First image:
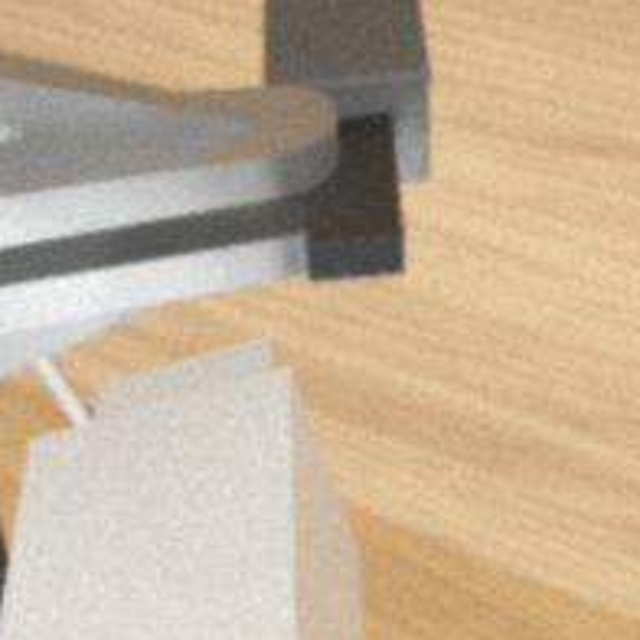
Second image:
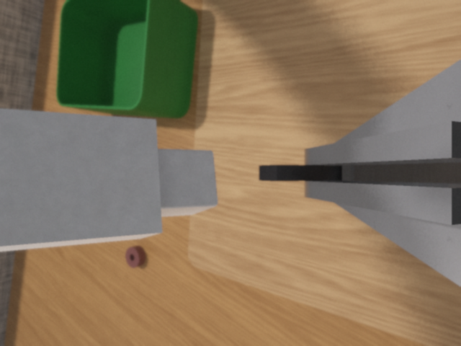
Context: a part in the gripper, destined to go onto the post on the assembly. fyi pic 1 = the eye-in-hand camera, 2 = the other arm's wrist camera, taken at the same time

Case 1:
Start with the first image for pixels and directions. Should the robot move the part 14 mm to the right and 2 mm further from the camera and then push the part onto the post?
Not yet. Twist the part 13° clockwise, as seen from its rear end. Then make that move, and push it straight on.
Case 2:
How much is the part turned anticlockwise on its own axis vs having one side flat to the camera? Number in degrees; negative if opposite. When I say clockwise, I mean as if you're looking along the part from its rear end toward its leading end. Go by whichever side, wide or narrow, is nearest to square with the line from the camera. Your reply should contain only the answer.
22
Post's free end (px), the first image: x=355, y=258
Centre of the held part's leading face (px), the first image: x=202, y=408
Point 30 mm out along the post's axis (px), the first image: x=368, y=460
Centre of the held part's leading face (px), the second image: x=201, y=185
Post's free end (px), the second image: x=267, y=172
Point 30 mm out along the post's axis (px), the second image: x=160, y=172
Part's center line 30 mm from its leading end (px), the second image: x=30, y=188
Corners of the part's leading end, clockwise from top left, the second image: x=188, y=169, x=213, y=149, x=218, y=205, x=192, y=215
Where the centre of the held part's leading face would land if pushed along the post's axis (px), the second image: x=298, y=183
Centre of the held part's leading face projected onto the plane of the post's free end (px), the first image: x=211, y=247
